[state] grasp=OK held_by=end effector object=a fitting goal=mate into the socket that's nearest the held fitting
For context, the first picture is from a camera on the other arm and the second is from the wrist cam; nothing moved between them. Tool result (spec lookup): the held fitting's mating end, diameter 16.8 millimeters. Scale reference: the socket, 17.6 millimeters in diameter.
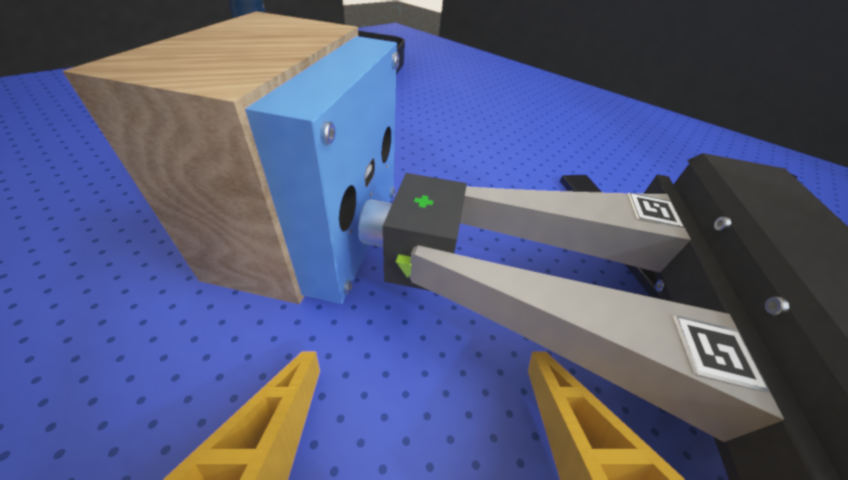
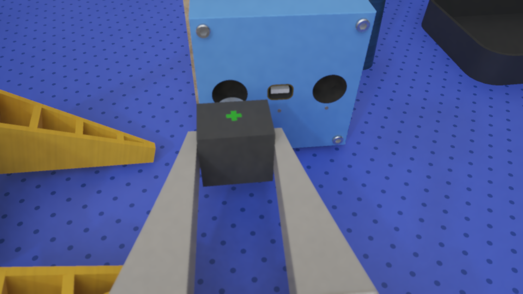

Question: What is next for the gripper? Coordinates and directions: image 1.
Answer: Shift the fitting 3.4 mm toward the top of the picture and 3.6 mm nearer to the camera. Then push it straight in.
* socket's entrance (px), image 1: [348, 208]
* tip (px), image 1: [365, 221]
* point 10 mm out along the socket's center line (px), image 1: [374, 213]
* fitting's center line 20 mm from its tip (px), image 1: [417, 230]
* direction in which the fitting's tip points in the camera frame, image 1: [-0.98, -0.18, 0.09]
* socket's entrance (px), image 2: [229, 94]
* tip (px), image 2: [231, 110]
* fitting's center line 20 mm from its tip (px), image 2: [234, 138]
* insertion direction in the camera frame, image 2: [-0.11, -0.70, 0.71]
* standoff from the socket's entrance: 6.3 mm
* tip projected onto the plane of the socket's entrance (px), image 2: [231, 102]
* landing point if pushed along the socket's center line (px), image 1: [349, 217]
